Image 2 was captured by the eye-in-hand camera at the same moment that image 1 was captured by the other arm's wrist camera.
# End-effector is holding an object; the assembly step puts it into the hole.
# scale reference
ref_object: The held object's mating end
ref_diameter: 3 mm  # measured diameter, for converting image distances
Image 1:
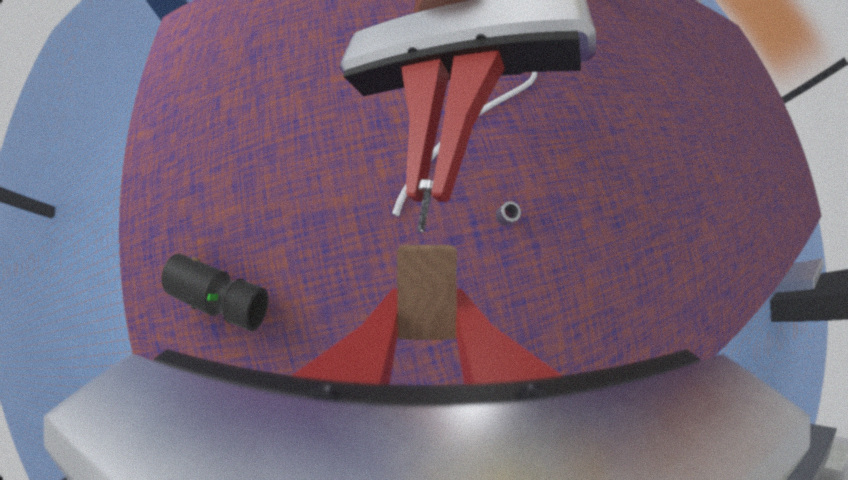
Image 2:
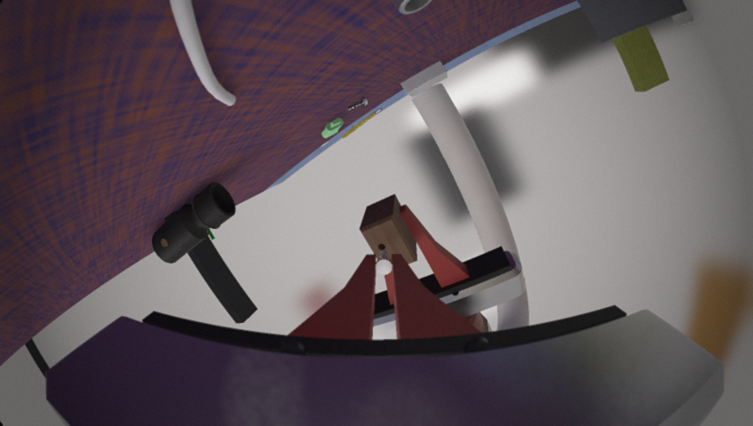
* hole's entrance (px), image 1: (417, 244)
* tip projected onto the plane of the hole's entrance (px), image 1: (420, 244)
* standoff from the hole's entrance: 4.7 mm

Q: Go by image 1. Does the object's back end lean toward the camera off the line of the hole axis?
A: no
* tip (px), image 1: (420, 231)
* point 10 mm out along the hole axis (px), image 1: (417, 217)
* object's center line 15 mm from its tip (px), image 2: (383, 263)

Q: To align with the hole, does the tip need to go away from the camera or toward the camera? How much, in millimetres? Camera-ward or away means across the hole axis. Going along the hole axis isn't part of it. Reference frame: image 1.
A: away, 0.8 mm
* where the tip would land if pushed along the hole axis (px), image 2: (384, 247)
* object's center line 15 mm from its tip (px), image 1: (427, 193)
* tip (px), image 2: (383, 252)

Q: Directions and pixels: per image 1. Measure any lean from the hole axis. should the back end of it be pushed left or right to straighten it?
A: left

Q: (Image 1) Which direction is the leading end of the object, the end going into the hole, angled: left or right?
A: left
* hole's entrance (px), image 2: (381, 247)
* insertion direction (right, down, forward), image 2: [0.09, -0.40, 0.91]
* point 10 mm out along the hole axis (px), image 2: (380, 258)

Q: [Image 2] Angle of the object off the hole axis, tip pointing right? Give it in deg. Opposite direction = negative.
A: -3

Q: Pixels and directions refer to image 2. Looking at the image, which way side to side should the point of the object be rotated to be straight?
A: Right
